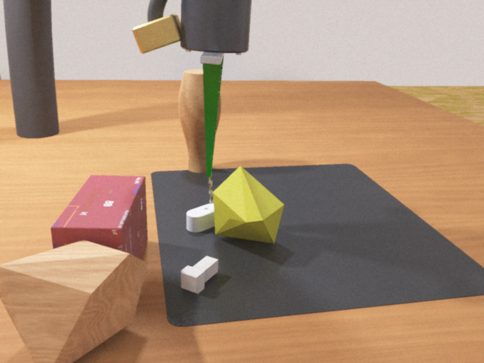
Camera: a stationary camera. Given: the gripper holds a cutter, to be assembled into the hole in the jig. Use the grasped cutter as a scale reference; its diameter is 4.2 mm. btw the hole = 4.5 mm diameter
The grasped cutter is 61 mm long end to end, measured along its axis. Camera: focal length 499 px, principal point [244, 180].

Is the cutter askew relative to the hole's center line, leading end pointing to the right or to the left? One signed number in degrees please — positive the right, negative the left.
+3
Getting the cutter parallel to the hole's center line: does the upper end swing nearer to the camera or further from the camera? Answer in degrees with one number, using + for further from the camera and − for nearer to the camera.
+3
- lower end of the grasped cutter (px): [211, 202]
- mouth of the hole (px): [206, 208]
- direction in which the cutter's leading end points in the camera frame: [0.02, 0.91, 0.40]
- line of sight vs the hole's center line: 66 deg
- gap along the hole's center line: 6.5 mm
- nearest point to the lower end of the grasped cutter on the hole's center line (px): [206, 202]
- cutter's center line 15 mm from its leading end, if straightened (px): [211, 188]
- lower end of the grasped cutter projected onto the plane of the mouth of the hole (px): [211, 208]
